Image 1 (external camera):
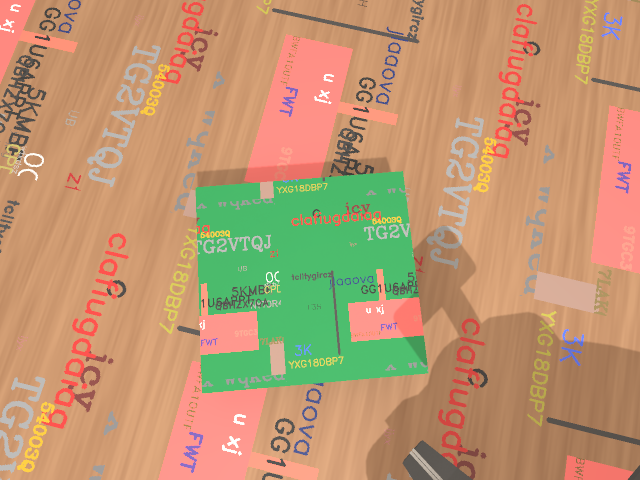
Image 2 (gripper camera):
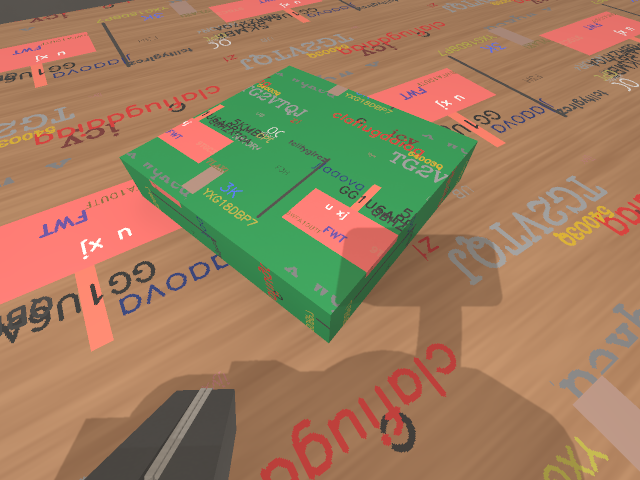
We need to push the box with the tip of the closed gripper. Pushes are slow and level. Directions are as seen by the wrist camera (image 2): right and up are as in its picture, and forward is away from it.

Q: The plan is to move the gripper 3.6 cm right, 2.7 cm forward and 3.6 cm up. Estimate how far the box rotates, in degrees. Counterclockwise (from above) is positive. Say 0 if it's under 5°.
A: 13

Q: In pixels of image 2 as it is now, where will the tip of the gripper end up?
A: (339, 263)
